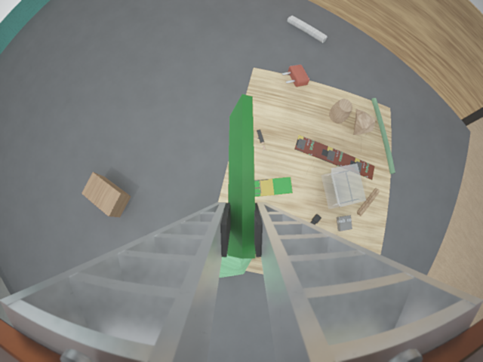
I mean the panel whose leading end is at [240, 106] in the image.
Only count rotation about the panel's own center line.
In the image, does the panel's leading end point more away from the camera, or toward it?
away

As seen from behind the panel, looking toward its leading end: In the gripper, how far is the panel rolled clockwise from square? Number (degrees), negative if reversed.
19

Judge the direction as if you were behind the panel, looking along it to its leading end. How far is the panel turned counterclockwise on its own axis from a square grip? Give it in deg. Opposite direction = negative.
-19
